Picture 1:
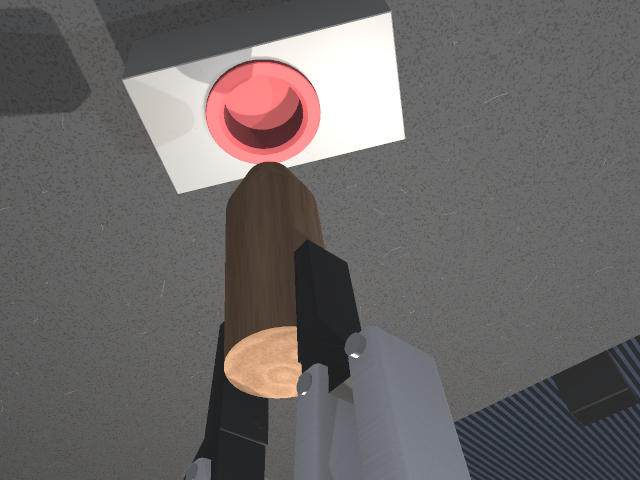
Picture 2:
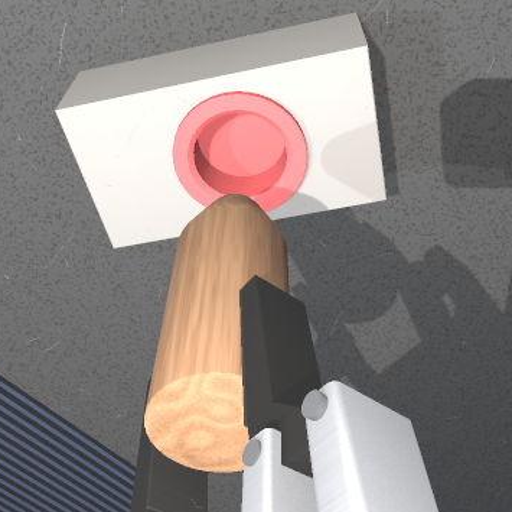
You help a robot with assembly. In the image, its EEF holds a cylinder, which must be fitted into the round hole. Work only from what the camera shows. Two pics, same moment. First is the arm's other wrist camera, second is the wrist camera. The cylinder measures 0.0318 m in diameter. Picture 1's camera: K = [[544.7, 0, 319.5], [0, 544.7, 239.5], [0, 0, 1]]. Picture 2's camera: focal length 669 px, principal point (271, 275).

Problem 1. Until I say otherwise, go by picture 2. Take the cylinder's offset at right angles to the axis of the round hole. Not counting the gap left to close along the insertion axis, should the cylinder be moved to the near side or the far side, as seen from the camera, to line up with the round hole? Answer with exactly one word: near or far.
far

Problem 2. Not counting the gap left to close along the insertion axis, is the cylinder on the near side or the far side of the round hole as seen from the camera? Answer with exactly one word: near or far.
near
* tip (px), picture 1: (269, 180)
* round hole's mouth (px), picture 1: (264, 117)
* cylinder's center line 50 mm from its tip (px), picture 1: (277, 276)
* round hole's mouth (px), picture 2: (240, 159)
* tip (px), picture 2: (235, 218)
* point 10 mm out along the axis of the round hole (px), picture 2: (239, 172)
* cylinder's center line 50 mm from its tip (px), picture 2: (227, 324)
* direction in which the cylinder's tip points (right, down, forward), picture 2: [0.00, -0.60, 0.80]
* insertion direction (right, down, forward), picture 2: [0.00, -0.60, 0.80]
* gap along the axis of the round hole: 43 mm
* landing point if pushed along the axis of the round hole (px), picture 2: (240, 154)
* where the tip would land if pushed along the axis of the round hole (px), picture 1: (263, 121)
